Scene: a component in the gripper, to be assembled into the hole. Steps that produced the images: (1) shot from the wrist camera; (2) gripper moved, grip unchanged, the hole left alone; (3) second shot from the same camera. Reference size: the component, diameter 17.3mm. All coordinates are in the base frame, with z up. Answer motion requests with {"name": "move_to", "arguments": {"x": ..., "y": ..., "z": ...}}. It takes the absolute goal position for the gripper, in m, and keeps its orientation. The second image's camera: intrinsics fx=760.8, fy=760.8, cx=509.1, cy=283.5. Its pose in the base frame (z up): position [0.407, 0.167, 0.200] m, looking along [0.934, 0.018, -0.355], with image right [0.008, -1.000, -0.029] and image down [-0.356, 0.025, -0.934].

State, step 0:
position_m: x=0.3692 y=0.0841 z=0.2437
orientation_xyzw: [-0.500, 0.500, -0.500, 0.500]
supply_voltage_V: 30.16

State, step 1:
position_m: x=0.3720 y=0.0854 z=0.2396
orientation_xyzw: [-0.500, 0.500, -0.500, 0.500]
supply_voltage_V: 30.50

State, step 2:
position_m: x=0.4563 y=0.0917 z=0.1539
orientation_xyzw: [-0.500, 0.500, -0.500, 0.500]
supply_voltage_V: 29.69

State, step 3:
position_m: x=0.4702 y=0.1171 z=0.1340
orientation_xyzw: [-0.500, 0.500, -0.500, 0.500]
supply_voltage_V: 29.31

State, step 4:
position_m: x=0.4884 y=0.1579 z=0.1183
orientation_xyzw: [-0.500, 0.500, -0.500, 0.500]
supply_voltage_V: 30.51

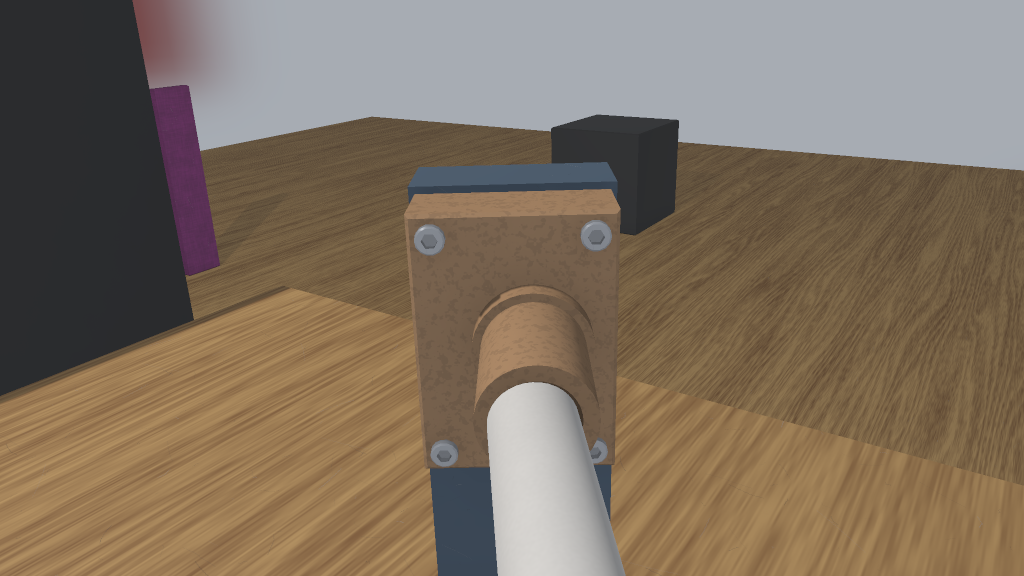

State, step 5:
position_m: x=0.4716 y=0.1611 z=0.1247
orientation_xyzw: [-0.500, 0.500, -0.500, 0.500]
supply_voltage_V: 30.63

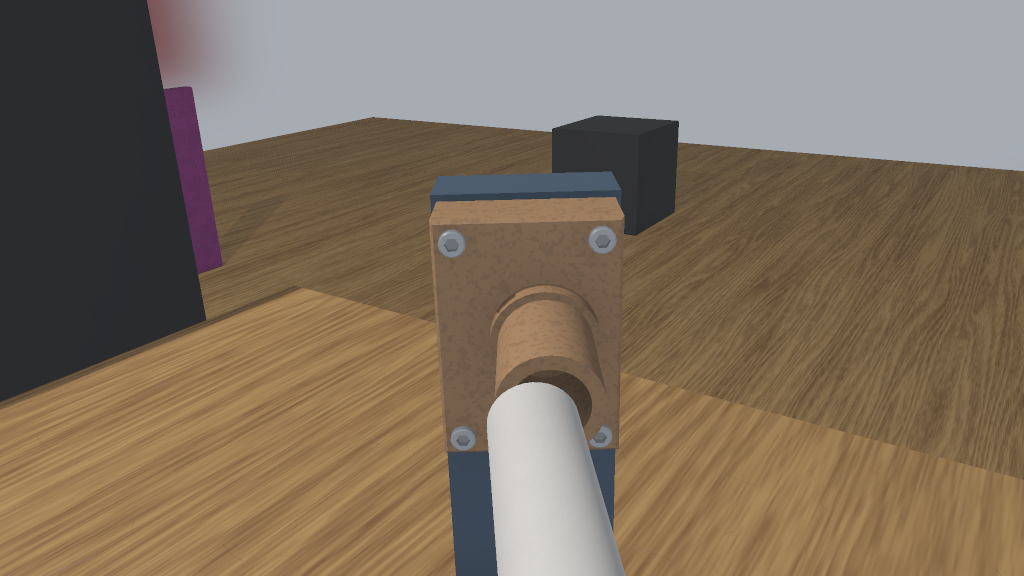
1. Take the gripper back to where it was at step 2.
{"name": "move_to", "arguments": {"x": 0.4563, "y": 0.0917, "z": 0.1539}}
